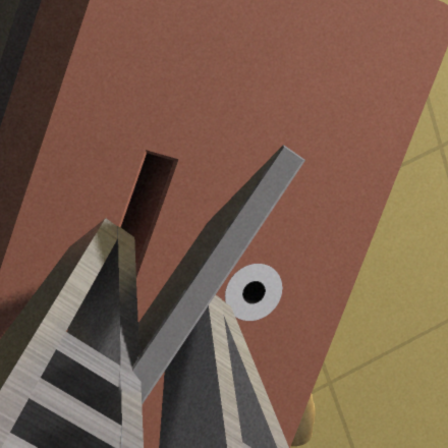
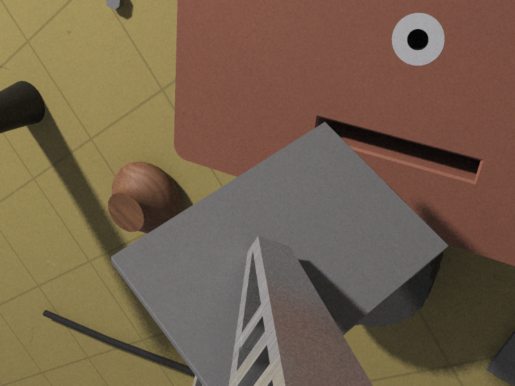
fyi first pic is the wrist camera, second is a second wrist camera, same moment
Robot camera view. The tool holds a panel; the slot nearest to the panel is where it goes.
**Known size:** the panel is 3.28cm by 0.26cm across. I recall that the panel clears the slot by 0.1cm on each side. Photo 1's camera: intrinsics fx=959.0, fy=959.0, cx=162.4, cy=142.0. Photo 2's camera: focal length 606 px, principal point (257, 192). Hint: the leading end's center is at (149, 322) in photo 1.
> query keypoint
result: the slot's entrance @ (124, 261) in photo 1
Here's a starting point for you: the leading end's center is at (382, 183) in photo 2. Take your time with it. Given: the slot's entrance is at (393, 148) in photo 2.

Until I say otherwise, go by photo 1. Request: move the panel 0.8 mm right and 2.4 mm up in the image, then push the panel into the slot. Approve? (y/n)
No. Tilt the panel's tail end 9 deg right and 29 deg down in the image, pivoting on its leading end. Roll it 20 deg counterclockwise, as seen from its tail end. Then make that move, and push it straight in.
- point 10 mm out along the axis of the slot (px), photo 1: (141, 286)
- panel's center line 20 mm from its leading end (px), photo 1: (165, 313)
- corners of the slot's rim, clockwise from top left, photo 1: (147, 153), (174, 161), (102, 364), (75, 359)
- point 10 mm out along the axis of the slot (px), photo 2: (379, 166)
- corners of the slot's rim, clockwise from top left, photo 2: (318, 117), (480, 161), (474, 181), (315, 137)
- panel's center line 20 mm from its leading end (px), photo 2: (304, 240)
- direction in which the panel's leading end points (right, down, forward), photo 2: [0.77, -0.50, 0.40]
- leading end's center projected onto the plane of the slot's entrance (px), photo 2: (405, 151)
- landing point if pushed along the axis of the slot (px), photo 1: (119, 276)
